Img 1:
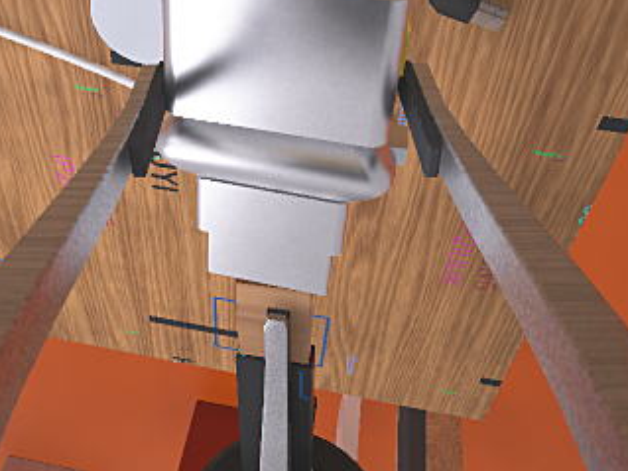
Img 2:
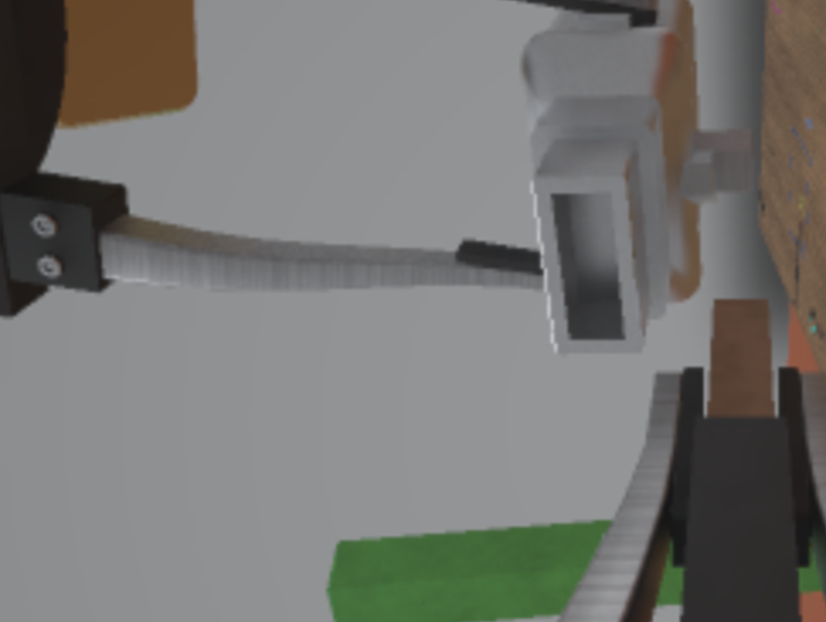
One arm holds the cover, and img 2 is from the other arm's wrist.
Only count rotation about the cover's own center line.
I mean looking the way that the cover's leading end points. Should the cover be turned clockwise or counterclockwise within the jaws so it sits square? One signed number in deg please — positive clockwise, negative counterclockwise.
-11.6
